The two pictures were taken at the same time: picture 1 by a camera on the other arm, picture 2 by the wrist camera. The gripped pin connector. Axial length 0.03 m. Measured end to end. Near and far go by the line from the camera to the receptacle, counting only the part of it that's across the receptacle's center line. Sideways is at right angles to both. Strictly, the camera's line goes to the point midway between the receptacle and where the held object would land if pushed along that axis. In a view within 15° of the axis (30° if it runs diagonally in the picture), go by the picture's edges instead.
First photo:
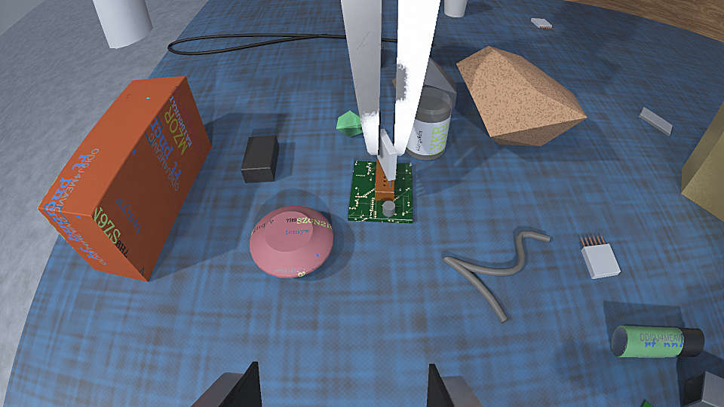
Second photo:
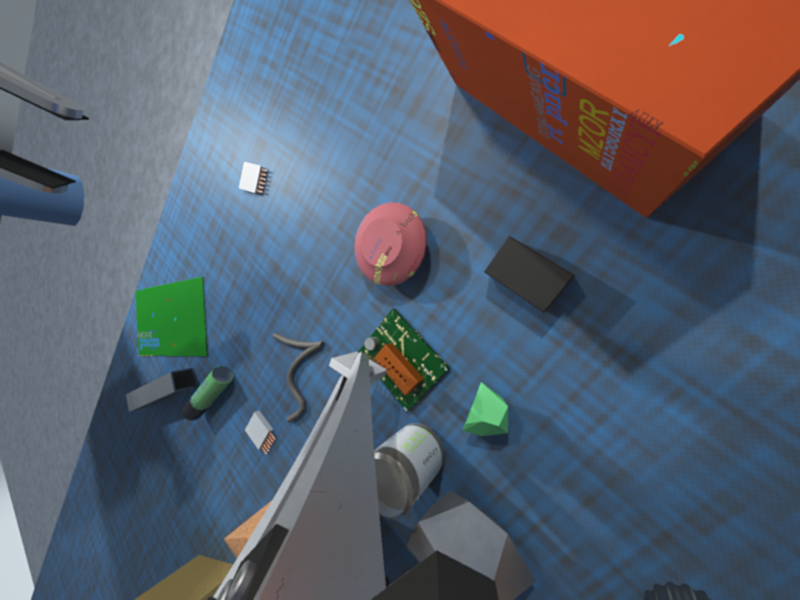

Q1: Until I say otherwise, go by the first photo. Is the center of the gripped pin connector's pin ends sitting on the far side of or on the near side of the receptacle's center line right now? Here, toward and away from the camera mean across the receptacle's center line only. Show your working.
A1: The first photo: tip at [385, 176], receptacle at [385, 174]
The second photo: tip at [377, 361], receptacle at [394, 369]
Let g be the gap along the axis, d the offset away from the first photo's camera, and s the offset to the right in the first photo
s ≈ 0.3 mm
In the first photo it looks -0.9 mm out along the axis: 0.69 g + 0.73 d = -0.9
In the second photo it looks -8.3 mm across the axis (down is positive): 0.93 d + 0.38 s = -8.3
Solving: g = 8.3 mm, d = -9.0 mm
Answer: Near side
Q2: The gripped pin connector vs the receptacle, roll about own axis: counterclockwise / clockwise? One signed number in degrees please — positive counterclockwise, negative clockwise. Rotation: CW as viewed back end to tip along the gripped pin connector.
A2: 20
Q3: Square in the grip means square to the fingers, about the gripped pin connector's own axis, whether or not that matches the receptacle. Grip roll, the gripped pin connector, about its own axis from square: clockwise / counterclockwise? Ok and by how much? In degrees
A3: 20° counterclockwise
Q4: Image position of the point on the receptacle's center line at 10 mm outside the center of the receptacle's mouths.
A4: [385, 164]
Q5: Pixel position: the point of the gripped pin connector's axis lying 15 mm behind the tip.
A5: [386, 159]
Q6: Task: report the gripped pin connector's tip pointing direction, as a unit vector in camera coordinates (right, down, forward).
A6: [0.02, 0.63, 0.78]
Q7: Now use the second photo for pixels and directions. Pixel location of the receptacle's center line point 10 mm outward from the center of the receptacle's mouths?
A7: [386, 373]
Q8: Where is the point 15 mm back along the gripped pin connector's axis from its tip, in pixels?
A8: [362, 366]
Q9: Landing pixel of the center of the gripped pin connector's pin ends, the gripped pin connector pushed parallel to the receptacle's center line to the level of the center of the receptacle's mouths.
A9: [385, 359]
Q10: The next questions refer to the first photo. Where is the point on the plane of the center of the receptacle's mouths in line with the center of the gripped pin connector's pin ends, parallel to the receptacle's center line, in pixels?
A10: [385, 185]
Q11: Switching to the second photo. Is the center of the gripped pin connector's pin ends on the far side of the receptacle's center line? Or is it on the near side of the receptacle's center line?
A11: Far side
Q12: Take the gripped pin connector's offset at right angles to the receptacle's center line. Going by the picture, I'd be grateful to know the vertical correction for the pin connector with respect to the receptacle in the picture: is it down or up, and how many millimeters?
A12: Down, 8.1 mm
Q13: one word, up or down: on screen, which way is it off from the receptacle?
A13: up
